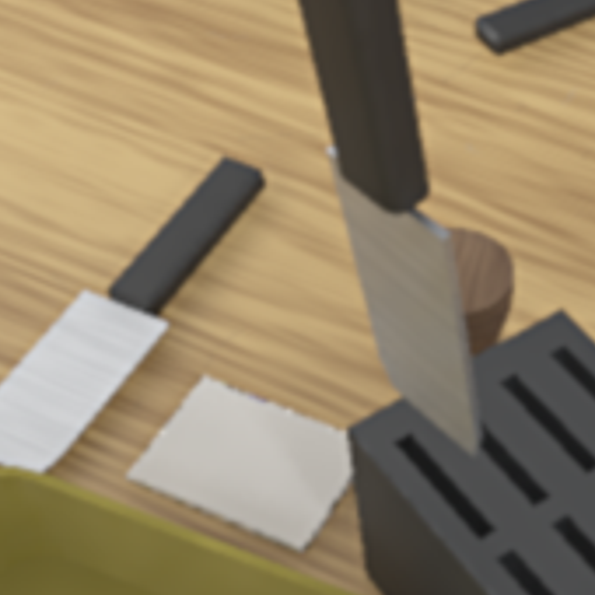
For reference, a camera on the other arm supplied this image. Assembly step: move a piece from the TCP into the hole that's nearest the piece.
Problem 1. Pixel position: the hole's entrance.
(444, 485)
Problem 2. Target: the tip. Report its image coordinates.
(435, 420)
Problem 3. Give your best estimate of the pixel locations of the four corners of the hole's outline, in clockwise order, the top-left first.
(393, 442), (410, 432), (497, 530), (479, 540)
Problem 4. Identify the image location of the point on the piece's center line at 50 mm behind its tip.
(394, 228)
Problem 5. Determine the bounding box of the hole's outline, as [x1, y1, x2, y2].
[393, 432, 497, 540]
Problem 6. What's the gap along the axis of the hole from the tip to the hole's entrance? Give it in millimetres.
18.8 mm
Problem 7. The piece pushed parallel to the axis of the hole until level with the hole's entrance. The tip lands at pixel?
(437, 478)
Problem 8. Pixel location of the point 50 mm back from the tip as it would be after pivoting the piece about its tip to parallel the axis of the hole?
(427, 220)
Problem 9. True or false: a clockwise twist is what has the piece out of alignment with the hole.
False
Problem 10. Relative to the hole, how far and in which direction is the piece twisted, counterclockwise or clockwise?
It's twisted 6° counterclockwise.
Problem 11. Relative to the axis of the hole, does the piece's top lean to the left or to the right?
Left
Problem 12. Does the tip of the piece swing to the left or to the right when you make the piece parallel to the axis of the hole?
Left
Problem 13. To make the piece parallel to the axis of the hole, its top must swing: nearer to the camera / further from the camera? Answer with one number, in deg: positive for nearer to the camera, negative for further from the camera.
-1
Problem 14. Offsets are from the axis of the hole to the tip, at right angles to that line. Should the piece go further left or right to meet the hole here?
right
